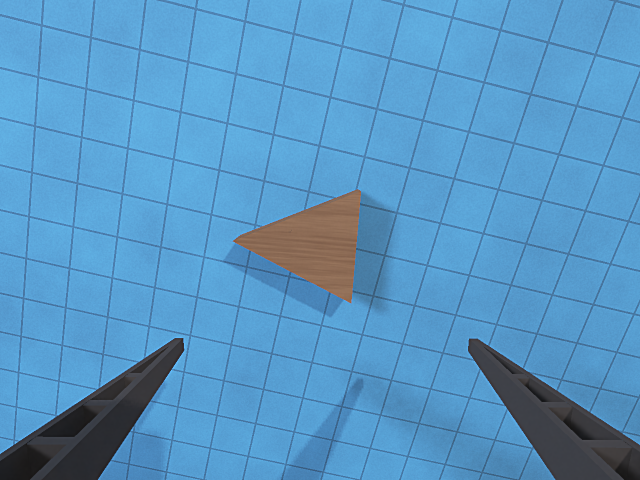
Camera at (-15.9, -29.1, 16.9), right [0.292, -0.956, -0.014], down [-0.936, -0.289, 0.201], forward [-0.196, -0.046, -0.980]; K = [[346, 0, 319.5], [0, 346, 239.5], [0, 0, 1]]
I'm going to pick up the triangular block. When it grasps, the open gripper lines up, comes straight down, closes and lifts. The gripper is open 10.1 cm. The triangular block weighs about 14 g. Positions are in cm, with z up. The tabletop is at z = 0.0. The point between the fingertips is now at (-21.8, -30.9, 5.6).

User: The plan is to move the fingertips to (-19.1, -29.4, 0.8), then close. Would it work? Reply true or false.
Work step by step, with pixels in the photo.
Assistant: Open fingertips: (204, 236) and (417, 235)
Their height above the table: 0.8 cm
Way in: clear.
The fingers overlap it by 0.7 cm from their tips.
Width at the pads: 5.7 cm
Once gripped, the pads press on it head-on.
Weight: about 14 g
Center of mass: (315, 242), 1.3 cm horizontally from the middle of where it's gripped
The pads can hold that.
Answer: true

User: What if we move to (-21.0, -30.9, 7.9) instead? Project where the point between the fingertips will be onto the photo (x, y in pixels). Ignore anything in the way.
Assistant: (332, 360)

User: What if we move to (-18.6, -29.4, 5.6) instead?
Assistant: (310, 251)

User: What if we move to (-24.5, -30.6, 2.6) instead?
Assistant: (299, 362)

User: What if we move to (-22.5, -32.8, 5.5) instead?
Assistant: (368, 376)

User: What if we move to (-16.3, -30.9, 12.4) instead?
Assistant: (448, 236)
